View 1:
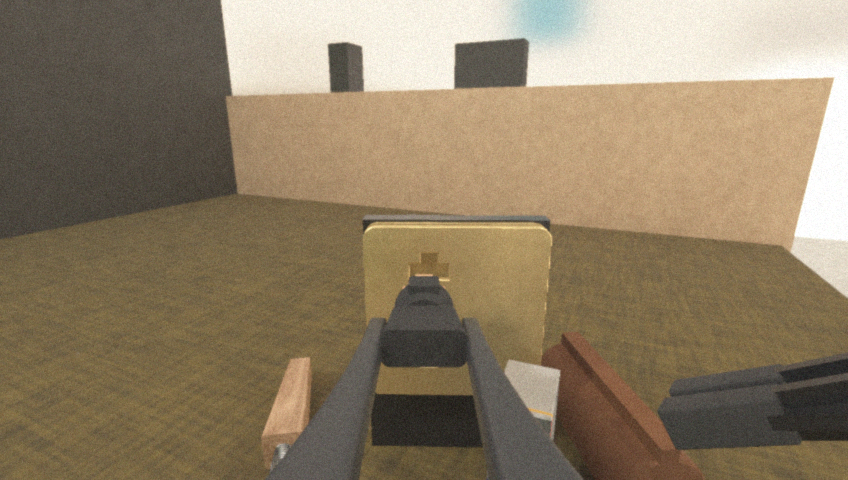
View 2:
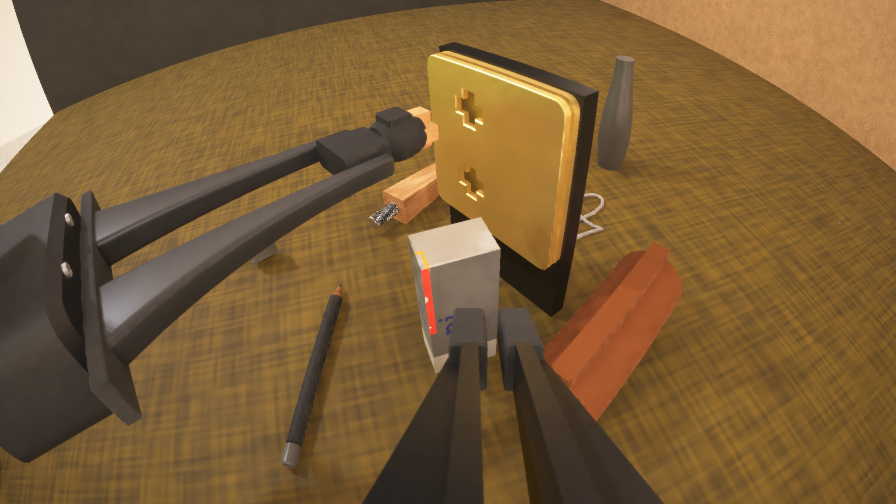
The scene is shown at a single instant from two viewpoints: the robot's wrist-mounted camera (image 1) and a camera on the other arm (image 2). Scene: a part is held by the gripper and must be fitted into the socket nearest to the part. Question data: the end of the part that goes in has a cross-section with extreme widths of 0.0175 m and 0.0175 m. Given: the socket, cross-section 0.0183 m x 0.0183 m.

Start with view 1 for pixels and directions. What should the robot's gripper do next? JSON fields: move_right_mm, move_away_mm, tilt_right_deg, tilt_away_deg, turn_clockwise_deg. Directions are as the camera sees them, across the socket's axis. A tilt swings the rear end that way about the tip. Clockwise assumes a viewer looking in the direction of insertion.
{"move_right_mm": 1.8, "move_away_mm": -1.2, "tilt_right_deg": -1, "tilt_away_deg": 3, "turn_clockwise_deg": 0}
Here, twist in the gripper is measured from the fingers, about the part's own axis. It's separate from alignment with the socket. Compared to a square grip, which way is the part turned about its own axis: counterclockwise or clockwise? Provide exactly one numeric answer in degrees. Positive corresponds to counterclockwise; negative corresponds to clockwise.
0
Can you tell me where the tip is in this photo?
[423, 293]
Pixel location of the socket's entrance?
[429, 271]
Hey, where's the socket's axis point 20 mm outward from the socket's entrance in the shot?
[428, 288]
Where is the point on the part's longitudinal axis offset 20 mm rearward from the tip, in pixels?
[423, 312]
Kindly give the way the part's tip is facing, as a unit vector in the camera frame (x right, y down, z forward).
[0.00, -0.23, 0.97]
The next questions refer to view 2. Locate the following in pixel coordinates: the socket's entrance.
[468, 109]
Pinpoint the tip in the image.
[426, 125]
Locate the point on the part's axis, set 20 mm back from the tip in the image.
[389, 139]
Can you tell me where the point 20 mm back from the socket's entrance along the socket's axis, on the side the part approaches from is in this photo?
[434, 122]
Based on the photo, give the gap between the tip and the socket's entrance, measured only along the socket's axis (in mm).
23.0
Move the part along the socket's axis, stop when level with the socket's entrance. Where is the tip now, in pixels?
[465, 110]
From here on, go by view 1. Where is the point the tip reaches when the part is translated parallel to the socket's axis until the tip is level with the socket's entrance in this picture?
[425, 274]
